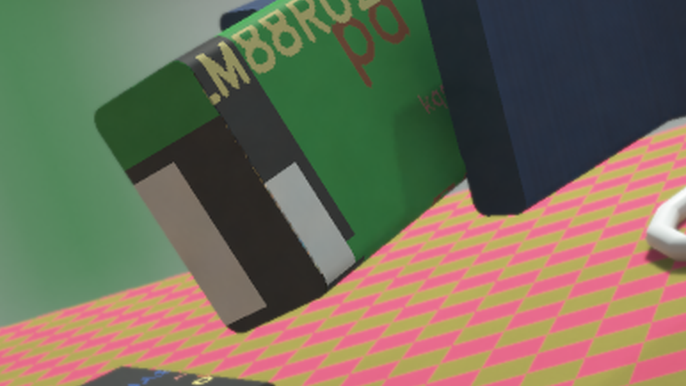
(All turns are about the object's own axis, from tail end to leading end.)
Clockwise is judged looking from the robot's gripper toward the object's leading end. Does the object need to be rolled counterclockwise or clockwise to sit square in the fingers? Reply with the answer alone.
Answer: Counterclockwise
